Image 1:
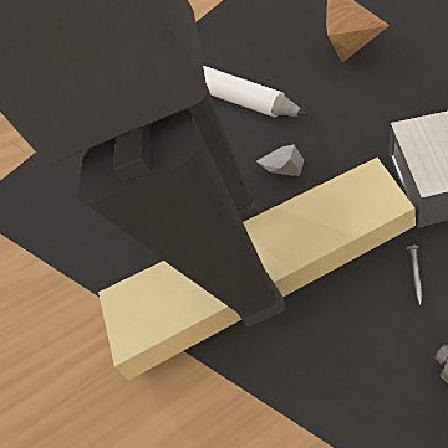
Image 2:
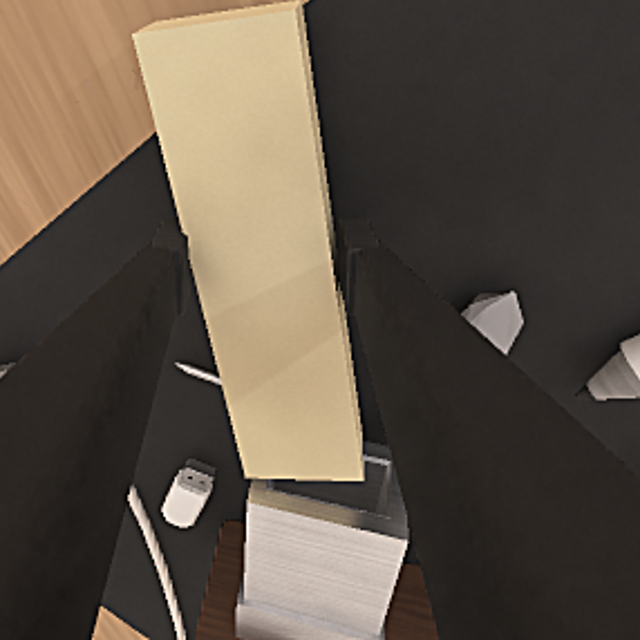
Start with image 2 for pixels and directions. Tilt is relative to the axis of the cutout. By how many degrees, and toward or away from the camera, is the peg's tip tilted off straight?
4 degrees, toward the camera.

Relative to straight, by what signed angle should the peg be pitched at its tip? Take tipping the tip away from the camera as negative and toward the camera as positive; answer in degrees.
-4°

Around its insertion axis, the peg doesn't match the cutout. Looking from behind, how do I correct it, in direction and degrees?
Clockwise by 3°

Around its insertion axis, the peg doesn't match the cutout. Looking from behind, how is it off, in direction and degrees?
Counter-clockwise by 3°

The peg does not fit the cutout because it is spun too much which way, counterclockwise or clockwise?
counterclockwise

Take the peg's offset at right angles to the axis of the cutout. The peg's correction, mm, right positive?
8 mm

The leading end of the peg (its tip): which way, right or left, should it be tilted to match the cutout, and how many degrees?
Left, 13°

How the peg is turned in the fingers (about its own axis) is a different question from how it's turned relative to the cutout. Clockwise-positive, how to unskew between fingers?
-8°
